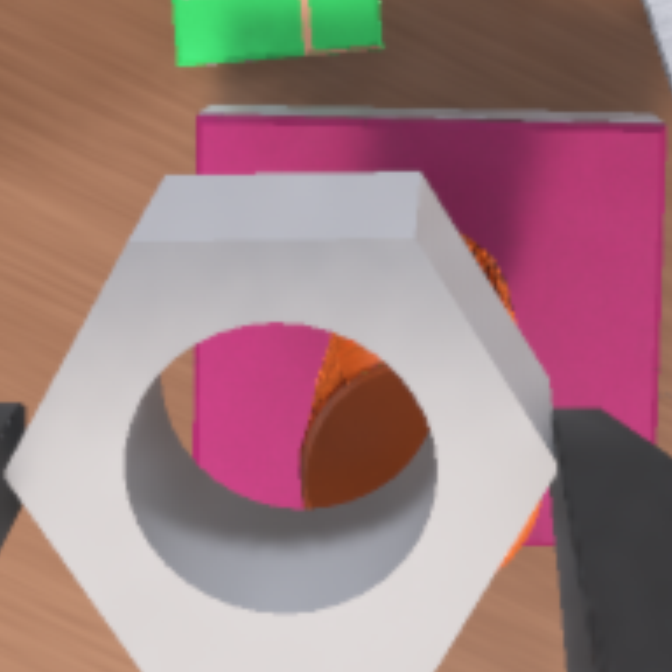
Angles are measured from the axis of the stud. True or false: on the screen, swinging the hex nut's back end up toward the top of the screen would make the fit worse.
False
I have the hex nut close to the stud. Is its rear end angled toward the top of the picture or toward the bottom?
Bottom
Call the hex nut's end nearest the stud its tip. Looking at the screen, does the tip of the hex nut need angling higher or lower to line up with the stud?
Lower
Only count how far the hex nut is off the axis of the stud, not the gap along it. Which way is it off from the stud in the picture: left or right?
Left
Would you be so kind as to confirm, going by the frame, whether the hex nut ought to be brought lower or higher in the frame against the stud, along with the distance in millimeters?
Lower, 9 mm
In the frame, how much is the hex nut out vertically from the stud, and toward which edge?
9 mm, toward the top edge
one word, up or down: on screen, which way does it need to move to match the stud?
down
